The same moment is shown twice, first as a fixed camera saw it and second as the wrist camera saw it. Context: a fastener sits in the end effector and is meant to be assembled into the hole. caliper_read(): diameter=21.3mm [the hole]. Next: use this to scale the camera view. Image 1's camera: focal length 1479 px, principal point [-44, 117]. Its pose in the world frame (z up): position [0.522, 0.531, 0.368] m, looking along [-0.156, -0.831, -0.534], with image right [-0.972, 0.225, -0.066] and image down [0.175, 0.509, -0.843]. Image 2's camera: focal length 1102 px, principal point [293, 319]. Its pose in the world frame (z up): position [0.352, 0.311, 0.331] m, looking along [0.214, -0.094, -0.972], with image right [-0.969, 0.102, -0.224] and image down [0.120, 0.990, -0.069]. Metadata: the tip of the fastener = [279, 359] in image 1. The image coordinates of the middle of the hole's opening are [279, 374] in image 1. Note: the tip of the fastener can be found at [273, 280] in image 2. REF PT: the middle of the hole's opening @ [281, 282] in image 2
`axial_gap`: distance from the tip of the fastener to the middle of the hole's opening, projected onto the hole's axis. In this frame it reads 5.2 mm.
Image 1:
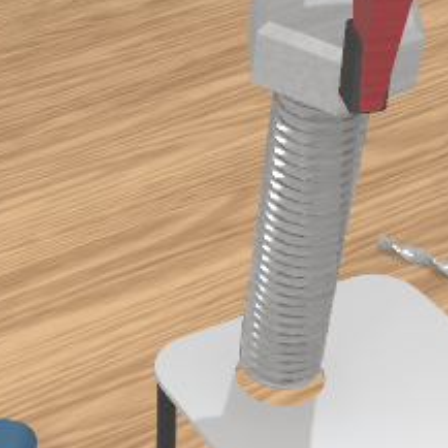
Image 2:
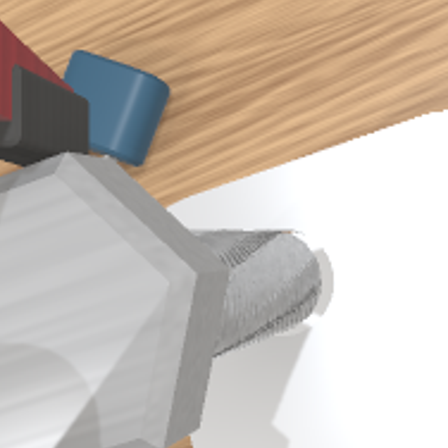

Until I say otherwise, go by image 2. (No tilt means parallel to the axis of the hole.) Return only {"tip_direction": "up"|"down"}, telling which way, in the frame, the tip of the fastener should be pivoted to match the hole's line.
{"tip_direction": "down"}
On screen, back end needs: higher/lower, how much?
Higher, 9°
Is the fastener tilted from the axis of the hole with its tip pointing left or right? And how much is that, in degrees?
left, 1°
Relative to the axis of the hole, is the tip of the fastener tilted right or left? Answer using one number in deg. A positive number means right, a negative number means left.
-1
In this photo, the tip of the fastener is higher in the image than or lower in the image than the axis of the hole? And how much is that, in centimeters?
lower, 0.01 cm
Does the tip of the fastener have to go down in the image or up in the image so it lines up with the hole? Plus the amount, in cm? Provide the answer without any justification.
up, 0.01 cm
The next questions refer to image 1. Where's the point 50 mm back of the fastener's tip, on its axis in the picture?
[303, 210]
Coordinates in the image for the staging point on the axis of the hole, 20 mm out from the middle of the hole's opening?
[284, 311]
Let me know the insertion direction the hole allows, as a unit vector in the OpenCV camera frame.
[0.07, 0.84, 0.53]
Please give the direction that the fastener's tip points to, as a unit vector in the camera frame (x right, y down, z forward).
[0.04, 0.76, 0.65]
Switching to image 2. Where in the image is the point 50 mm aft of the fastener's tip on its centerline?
[196, 295]
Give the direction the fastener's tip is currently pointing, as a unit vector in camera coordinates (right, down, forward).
[0.21, -0.08, 0.97]
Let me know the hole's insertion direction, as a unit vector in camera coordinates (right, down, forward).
[0.22, 0.07, 0.97]
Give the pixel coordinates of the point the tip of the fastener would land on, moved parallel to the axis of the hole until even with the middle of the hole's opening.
[279, 283]
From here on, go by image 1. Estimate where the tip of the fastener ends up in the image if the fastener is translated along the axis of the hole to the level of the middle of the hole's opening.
[278, 375]
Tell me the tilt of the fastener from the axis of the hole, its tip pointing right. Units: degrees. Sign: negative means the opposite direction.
-3
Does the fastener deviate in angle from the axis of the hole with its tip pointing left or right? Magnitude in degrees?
left, 3°
